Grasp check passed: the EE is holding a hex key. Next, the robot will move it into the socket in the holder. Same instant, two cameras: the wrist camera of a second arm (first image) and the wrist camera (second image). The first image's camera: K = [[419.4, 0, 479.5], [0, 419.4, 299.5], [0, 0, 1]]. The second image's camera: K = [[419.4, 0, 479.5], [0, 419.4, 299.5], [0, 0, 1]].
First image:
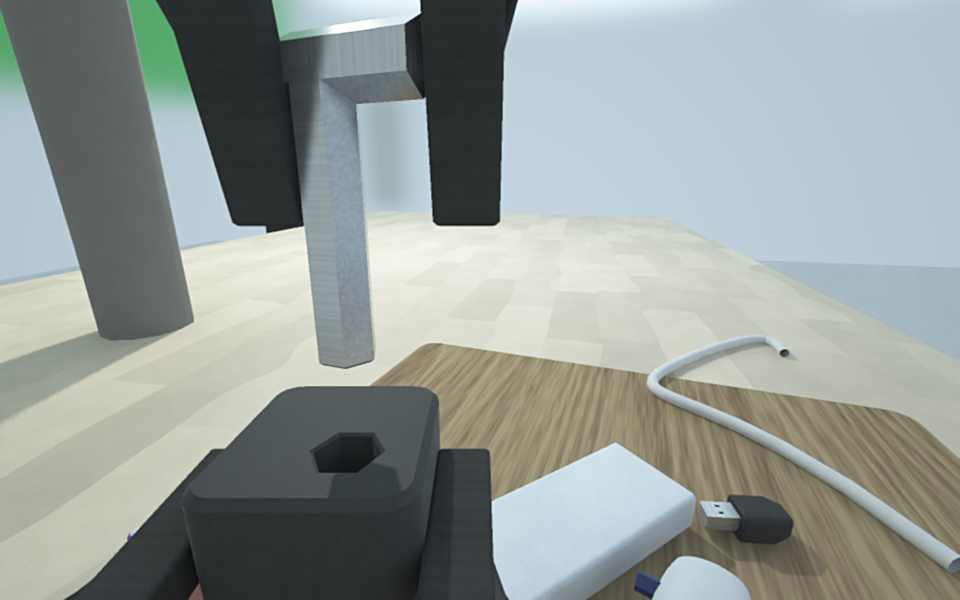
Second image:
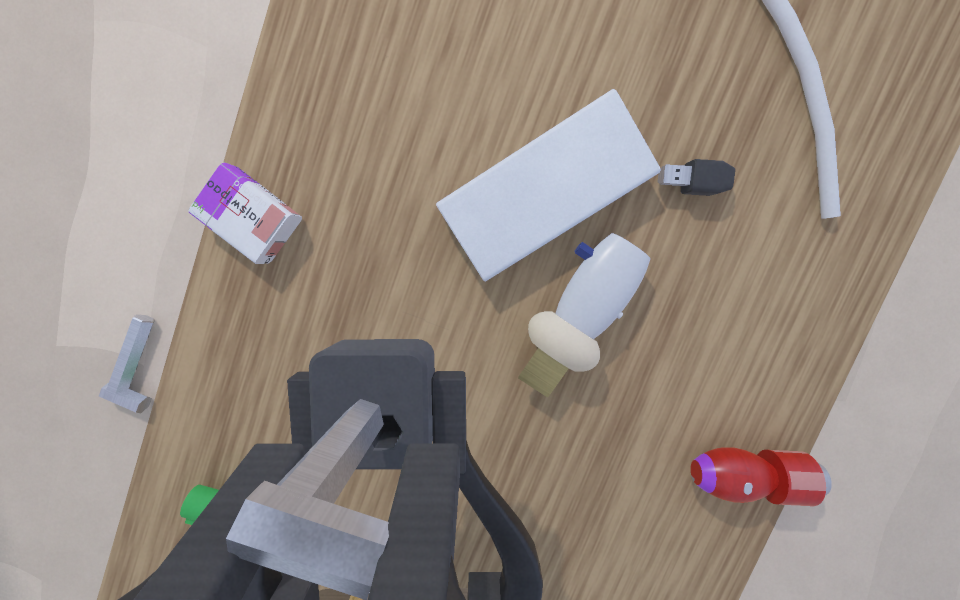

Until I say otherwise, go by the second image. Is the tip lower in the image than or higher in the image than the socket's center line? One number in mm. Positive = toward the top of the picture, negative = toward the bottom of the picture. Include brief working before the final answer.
Tip at (365, 417), socket at (383, 432)
Gap along the axis ≈ 11.1 mm
Pushed straight in, it lands at (377, 401)
Its miss has a component of 30.5 px toward the top of the picture
Scale that way ≈ 3.69 px/mm
Offset = 30.5 / 3.69 = 8.3 mm
Final answer: 8.3

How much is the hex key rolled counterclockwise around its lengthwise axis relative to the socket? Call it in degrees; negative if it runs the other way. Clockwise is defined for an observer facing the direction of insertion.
-19

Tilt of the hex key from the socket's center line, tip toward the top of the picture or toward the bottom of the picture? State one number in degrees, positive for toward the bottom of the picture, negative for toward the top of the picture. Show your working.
Tip at (365, 417)
30 mm back along its center line: (314, 483)
If it were straight, that would be at (314, 483)
The difference has a component of 0.0 px toward the bottom of the picture
At about 5.81 px/mm, that's 0.0 / 5.81 = 0.0 mm
Its back end leans asin(0.0 / 30) = 0° that way
Final answer: 0

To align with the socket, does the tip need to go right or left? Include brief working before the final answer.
Tip at (365, 417), socket at (383, 432)
Gap along the axis ≈ 11.1 mm
Pushed straight in, it lands at (377, 401)
Its miss has a component of 5.2 px left
Scale that way ≈ 3.78 px/mm
Offset = 5.2 / 3.78 = 1.4 mm
Final answer: right
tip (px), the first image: (349, 358)
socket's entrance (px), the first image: (347, 451)
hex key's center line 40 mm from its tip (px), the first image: (324, 82)
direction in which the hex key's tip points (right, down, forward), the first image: [0.00, 0.97, 0.26]
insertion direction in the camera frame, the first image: [0.00, 0.97, 0.26]
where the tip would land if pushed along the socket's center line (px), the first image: (354, 420)
